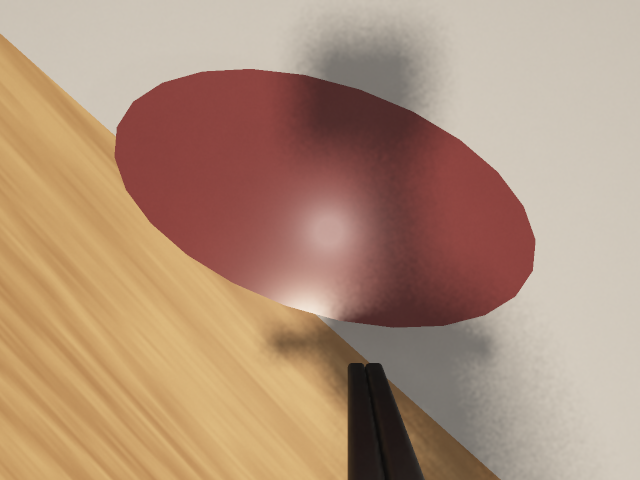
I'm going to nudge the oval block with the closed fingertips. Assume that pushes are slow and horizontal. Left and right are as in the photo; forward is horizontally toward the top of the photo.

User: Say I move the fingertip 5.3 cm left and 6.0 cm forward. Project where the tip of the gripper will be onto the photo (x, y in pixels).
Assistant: (234, 227)

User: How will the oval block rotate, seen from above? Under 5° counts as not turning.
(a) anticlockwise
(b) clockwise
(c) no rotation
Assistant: b

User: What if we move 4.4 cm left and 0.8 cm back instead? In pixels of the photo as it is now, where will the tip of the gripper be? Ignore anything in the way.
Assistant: (256, 395)

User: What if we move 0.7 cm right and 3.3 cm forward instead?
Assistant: (382, 293)

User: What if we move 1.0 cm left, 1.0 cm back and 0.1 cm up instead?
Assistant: (340, 402)
